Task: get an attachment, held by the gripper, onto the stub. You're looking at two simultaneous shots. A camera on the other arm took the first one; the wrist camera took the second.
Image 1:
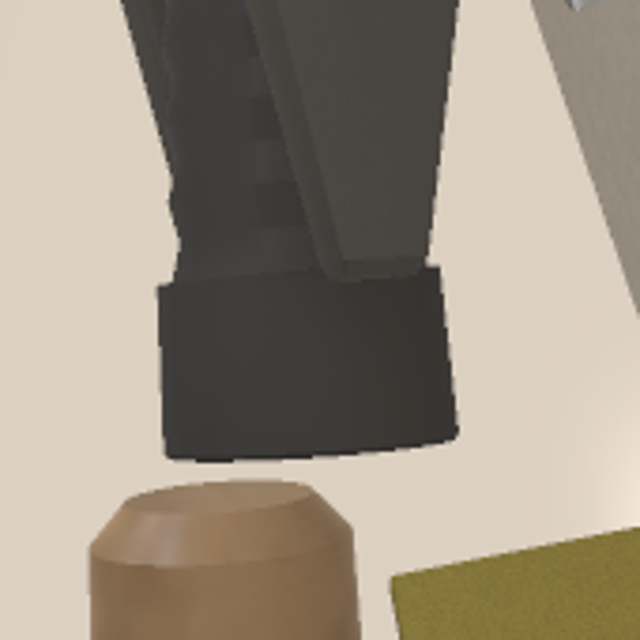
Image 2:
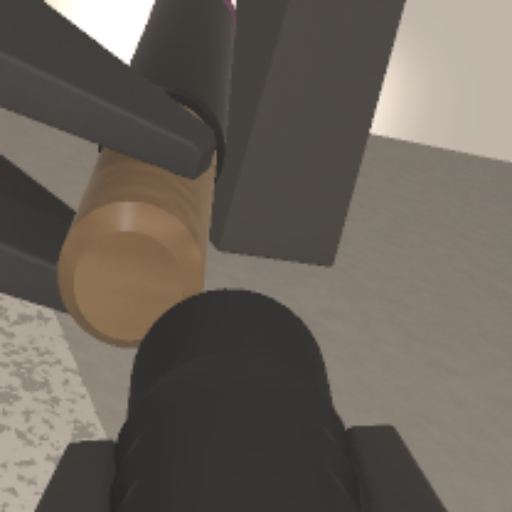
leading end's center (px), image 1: [311, 447]
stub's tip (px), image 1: [218, 496]
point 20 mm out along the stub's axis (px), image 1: [198, 125]
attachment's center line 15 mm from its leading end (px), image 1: [292, 199]
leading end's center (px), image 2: [228, 383]
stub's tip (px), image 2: [128, 285]
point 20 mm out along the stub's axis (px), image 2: [94, 422]
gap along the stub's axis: 0.7 mm
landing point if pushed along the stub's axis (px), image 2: [229, 379]
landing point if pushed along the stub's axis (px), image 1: [312, 458]

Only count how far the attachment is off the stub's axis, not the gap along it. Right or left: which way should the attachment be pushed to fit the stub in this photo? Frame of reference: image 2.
It should be pushed to the left.

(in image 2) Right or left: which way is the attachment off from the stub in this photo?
It's off to the right.

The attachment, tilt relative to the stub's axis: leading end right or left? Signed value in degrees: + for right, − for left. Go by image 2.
-3

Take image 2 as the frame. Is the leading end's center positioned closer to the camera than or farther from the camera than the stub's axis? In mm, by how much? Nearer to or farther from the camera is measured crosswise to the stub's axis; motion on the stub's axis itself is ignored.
farther, 7.5 mm

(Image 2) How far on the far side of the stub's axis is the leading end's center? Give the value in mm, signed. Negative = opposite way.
7.5

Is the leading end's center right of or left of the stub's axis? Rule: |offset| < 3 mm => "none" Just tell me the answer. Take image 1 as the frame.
right
